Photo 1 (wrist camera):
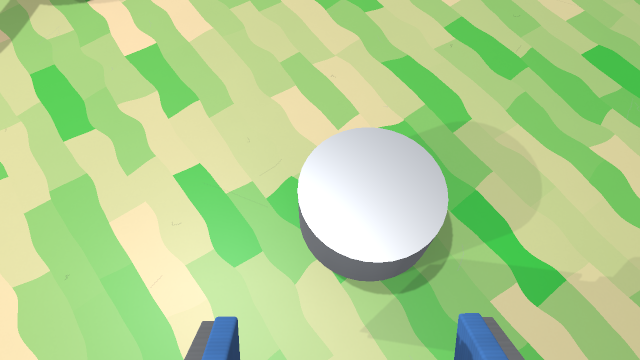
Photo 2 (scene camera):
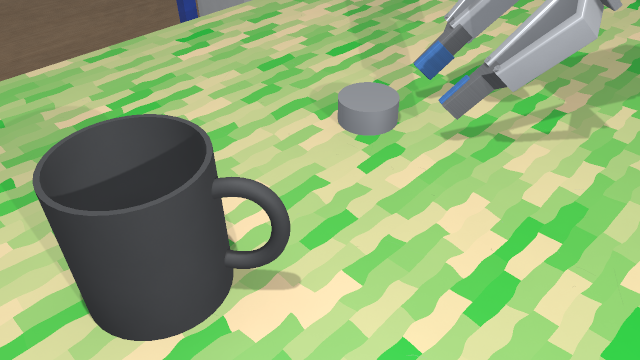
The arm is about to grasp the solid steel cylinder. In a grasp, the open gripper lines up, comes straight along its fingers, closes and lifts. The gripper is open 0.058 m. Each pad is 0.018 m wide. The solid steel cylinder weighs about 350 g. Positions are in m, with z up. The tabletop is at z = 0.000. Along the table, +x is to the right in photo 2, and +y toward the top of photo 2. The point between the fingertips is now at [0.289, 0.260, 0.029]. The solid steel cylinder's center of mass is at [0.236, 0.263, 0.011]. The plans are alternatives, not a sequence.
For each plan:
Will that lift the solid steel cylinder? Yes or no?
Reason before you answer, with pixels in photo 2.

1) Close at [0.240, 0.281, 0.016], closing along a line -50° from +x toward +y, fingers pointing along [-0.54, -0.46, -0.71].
Open fingertips: [348, 80] and [396, 104]
Their height above the table: 0.016 m
Way in: a finger hits the solid steel cylinder at [398, 98].
Answer: No

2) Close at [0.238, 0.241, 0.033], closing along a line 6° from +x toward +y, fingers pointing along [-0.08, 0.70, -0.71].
Open fingertips: [336, 100] and [410, 94]
Their height above the table: 0.033 m
Way in: clear.
Between the pads: nothing. They close 0.007 m short of it.
Answer: No

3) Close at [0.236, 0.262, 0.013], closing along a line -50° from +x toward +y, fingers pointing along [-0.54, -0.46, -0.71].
Open fingertips: [344, 93] and [392, 119]
Their height above the table: 0.013 m
Way in: clear.
The fingers overlap it by 0.021 m from their tips.
Width at the pads: 0.050 m
Once gripped, the pads press on it head-on.
Weight: about 350 g
Center of mass: [368, 108]
The pads can hold that.
Answer: Yes

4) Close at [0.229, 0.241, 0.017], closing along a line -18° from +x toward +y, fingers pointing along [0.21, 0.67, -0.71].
Open fingertips: [326, 110] and [396, 120]
Their height above the table: 0.017 m
Way in: clear.
The fingers overlap it by 0.005 m from their tips.
They meet a corner or a slope.
That's too steep for friction to hold.
Answer: No

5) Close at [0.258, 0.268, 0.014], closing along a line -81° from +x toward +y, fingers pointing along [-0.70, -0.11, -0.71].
Open fingertips: [384, 85] and [402, 119]
Their height above the table: 0.014 m
Way in: clear.
The fingers overlap it by 0.008 m from their tips.
They meet a corner or a slope.
That's too steep for friction to hold.
Answer: No
